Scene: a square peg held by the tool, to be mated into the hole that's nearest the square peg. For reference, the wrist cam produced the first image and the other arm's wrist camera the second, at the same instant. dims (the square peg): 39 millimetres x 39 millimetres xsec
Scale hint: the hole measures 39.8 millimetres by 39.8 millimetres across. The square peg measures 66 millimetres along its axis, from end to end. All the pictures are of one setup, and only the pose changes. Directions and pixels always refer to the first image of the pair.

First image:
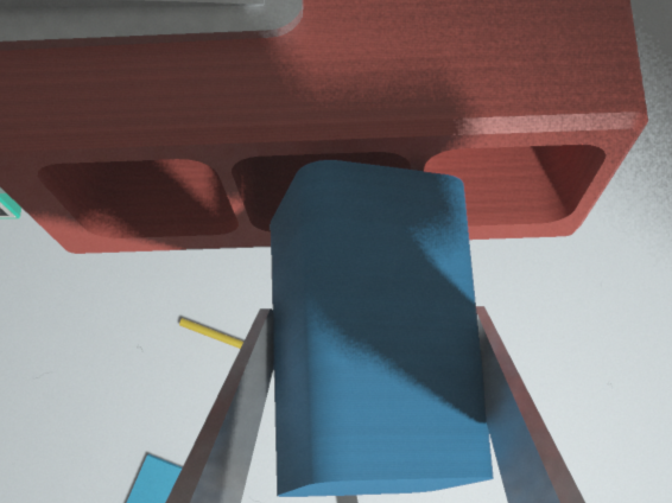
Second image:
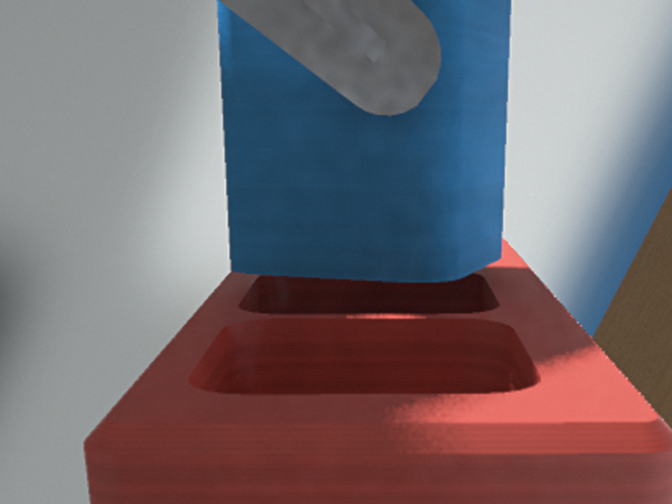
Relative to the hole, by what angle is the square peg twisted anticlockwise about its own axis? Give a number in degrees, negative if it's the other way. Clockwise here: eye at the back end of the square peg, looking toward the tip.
-20
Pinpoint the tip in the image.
(363, 207)

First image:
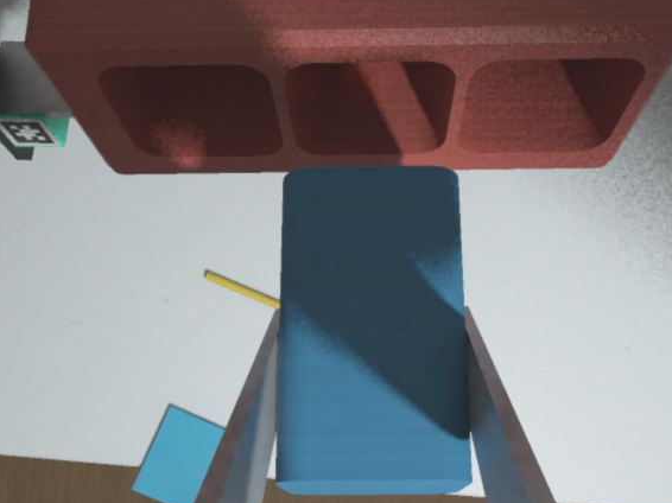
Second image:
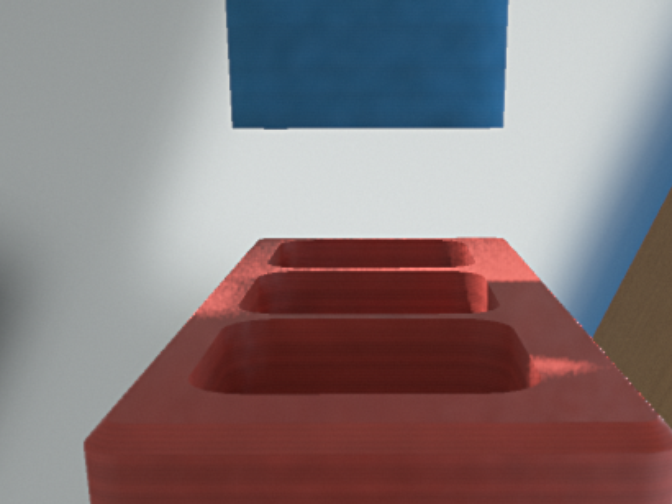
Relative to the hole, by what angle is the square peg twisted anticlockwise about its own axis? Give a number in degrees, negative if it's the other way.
0
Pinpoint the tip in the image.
(370, 206)

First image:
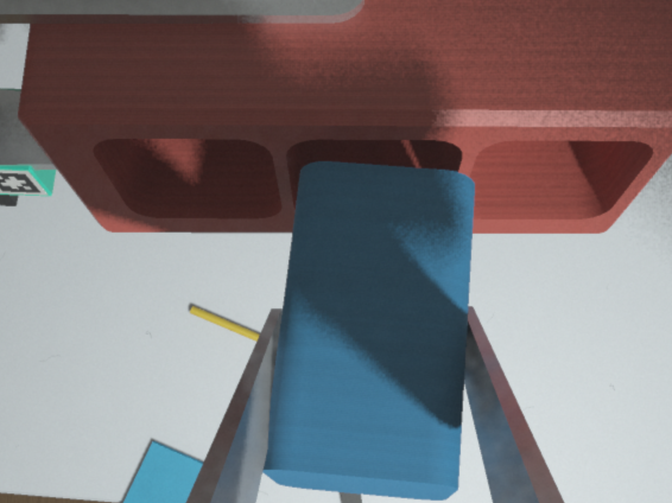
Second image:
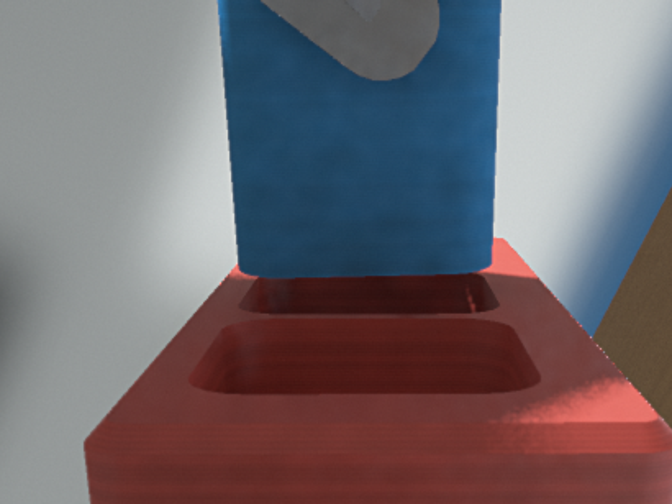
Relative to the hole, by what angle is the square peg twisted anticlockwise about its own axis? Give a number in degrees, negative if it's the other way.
2
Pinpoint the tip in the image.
(386, 207)
